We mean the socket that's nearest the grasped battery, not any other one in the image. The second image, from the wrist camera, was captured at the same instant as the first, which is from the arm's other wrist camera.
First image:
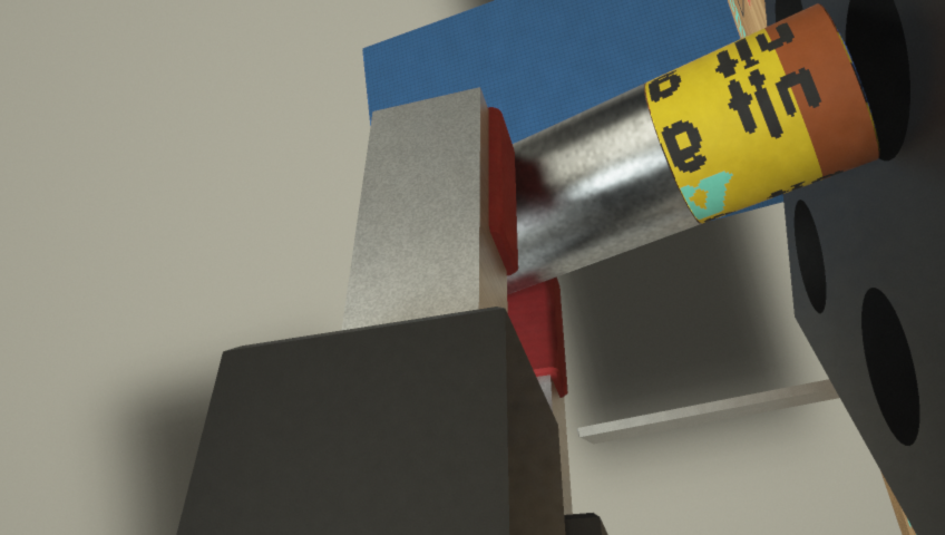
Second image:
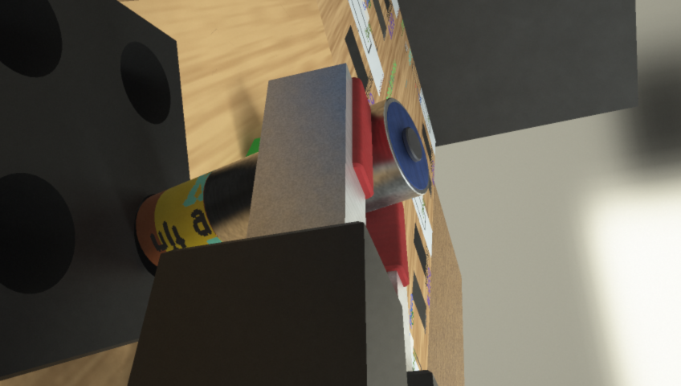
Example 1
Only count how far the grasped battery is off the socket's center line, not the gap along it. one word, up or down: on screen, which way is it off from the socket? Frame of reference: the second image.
up

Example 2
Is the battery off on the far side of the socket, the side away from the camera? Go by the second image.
No

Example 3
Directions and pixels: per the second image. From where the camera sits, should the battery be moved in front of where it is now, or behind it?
behind

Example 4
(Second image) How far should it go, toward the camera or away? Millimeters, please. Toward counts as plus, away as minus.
-0.8 mm

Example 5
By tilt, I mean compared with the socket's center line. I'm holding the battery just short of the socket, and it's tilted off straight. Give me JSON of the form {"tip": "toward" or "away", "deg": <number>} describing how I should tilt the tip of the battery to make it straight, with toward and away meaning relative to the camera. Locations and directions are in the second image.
{"tip": "toward", "deg": 13}

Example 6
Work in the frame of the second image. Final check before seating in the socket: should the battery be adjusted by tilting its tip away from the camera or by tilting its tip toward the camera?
It should be adjusted by tilting its tip 13° toward the camera.

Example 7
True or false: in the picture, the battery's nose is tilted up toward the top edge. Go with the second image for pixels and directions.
False
